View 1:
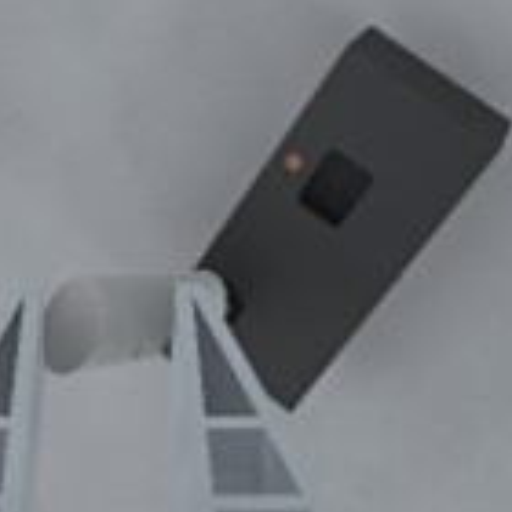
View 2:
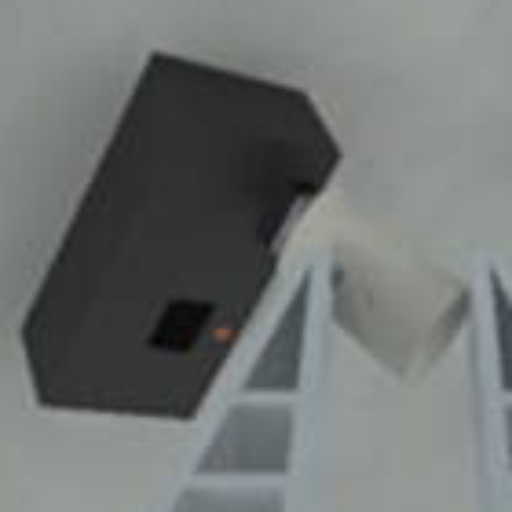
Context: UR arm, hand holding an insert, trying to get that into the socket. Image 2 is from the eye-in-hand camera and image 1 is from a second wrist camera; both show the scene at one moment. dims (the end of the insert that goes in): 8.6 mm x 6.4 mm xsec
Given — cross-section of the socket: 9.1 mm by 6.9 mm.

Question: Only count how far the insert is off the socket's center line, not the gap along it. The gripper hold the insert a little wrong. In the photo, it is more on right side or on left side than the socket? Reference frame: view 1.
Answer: Left side
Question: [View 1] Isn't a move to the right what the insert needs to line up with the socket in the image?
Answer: Yes
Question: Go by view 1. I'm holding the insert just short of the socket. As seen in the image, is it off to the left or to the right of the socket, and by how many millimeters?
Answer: To the left, 14.4 mm
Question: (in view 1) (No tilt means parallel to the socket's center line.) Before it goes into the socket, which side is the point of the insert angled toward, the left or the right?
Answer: It's angled toward the right.
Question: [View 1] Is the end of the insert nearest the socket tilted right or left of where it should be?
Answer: right
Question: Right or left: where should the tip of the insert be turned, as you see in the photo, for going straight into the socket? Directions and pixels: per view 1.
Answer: left
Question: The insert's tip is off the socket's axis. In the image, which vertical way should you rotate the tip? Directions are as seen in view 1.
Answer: Up
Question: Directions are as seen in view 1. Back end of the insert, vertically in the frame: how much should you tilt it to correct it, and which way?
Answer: 12°, down
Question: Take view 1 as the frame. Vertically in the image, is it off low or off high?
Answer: Low
